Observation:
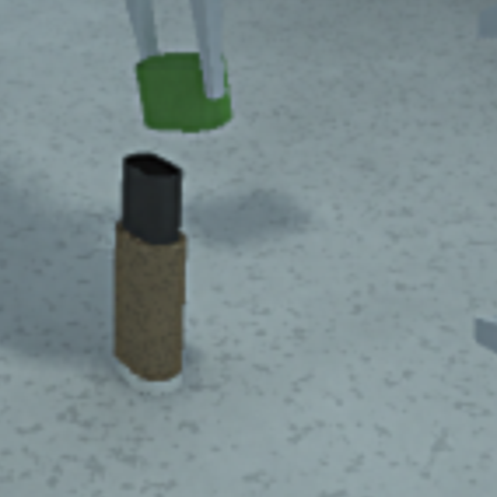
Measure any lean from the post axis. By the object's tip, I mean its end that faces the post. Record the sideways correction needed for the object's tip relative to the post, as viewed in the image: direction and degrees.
Left, 10°
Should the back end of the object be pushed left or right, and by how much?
Right, 10°
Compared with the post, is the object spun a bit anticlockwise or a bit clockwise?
anticlockwise
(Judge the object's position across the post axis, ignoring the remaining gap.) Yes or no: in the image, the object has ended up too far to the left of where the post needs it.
No
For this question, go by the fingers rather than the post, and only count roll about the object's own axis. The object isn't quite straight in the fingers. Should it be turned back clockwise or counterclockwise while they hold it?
It should be turned back clockwise, 21 degrees.
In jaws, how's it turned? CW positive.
-21°
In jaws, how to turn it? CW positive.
+21°
